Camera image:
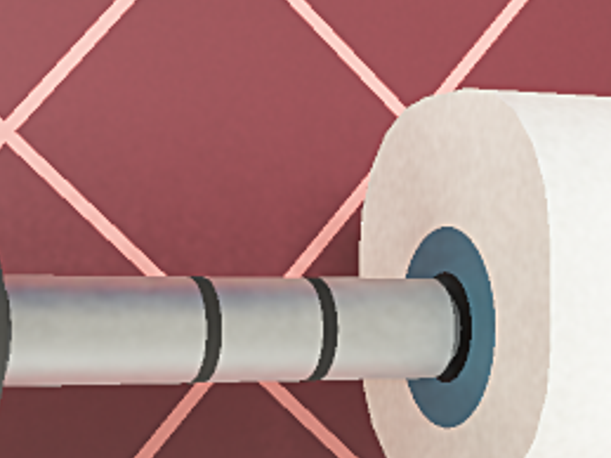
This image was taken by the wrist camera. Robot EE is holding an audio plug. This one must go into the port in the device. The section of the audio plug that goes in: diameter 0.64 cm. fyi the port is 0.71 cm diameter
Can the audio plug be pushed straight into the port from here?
Yes. It's lined up and straight, so push it straight in.
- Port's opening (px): (445, 327)
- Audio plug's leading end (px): (443, 328)
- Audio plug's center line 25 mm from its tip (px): (64, 330)
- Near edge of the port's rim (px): (472, 327)
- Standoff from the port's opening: 0.1 mm
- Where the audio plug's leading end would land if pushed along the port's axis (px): (446, 328)
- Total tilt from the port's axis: 0.0°
